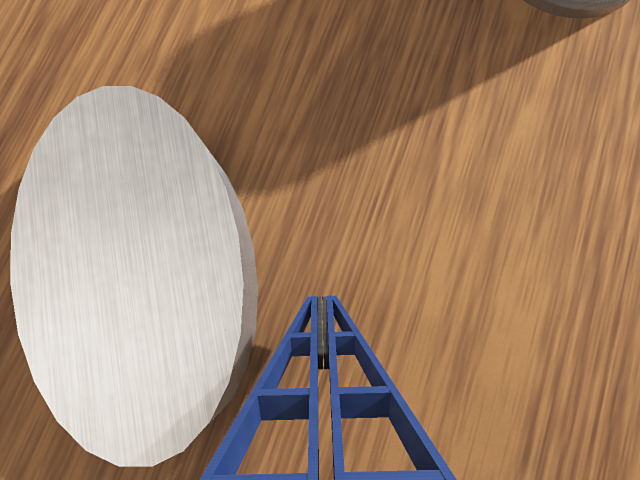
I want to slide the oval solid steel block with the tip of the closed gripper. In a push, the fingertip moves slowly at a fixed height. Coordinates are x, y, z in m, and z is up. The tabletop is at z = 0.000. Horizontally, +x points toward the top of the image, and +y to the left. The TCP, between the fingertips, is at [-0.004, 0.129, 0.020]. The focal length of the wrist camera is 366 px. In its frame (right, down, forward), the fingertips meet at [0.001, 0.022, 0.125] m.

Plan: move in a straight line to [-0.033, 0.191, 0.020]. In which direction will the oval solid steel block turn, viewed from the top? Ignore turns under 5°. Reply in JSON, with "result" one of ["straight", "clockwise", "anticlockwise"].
{"result": "clockwise"}

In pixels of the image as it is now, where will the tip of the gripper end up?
[135, 390]

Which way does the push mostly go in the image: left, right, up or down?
left

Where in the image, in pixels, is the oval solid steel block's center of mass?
[145, 263]

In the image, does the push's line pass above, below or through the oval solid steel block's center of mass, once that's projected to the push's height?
Below it
